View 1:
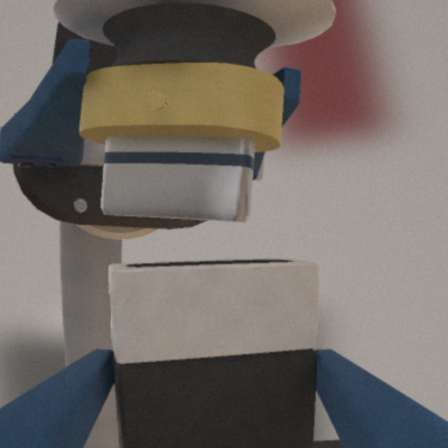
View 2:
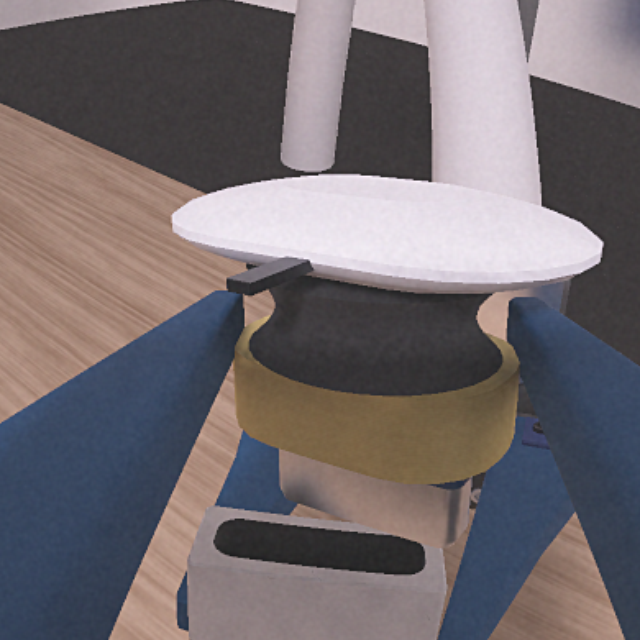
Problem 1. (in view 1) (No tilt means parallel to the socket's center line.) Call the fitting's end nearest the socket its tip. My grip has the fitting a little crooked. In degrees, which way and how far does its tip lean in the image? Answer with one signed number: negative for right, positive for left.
5°

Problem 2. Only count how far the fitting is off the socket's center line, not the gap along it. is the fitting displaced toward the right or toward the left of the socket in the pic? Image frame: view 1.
toward the left
